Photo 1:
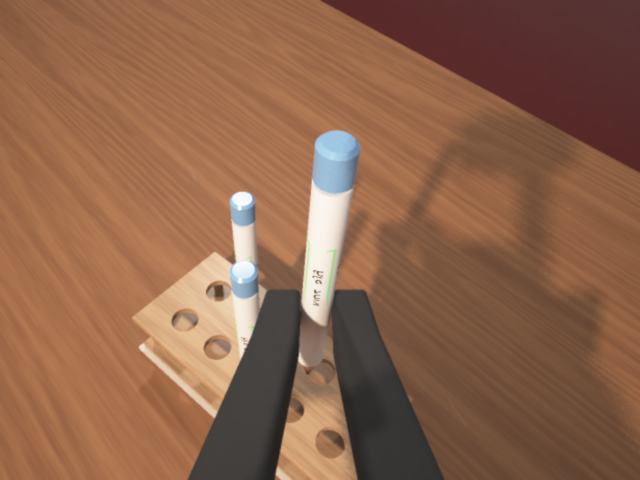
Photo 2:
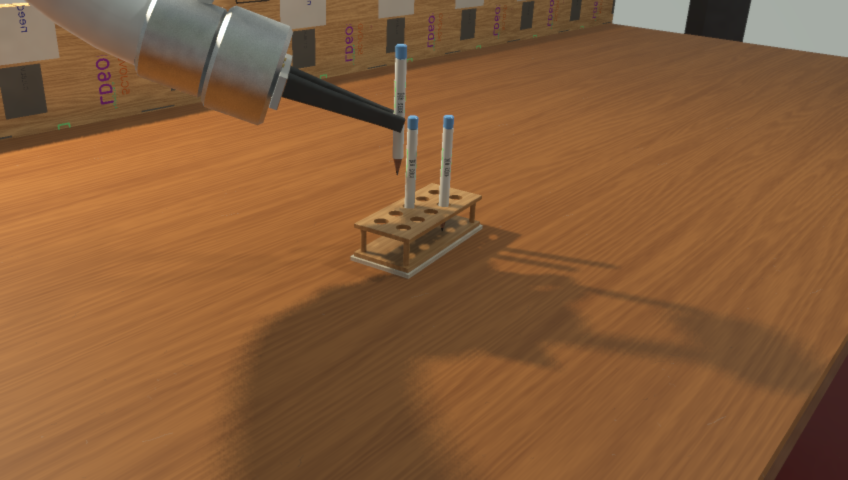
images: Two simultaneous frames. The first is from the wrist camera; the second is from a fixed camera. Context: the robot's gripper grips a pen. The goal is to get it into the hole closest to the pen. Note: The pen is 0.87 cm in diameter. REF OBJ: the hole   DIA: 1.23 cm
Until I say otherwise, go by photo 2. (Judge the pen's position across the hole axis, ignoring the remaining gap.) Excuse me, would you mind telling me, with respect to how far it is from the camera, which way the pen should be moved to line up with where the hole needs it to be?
Farther from the camera

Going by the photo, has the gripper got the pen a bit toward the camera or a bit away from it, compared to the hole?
A bit toward the camera, 5 mm.

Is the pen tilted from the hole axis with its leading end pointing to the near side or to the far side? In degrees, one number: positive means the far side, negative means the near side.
0
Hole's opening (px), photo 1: (290, 408)
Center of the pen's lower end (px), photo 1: (307, 373)
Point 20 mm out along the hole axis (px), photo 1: (291, 389)
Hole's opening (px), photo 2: (395, 213)
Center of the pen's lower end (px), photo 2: (397, 175)
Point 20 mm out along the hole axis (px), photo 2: (396, 190)
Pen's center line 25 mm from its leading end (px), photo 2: (398, 145)
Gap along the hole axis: 36 mm
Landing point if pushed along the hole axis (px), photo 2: (395, 215)
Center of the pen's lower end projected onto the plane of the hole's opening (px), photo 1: (302, 409)
